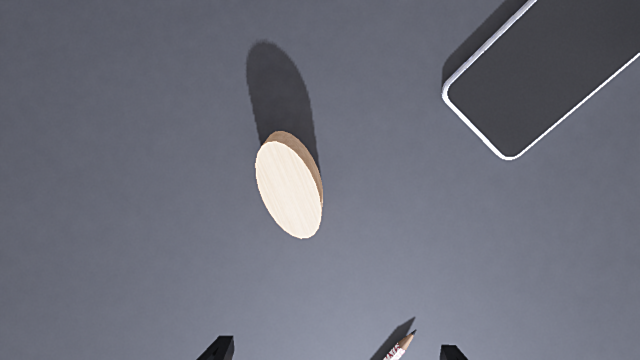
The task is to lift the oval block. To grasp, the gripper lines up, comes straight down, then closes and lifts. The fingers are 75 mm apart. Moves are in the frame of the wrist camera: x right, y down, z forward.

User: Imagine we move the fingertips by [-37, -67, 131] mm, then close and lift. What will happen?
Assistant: It's held firmly, and lifts cleanly.

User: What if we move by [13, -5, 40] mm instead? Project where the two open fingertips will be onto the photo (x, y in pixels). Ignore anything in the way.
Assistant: [281, 296] and [441, 302]
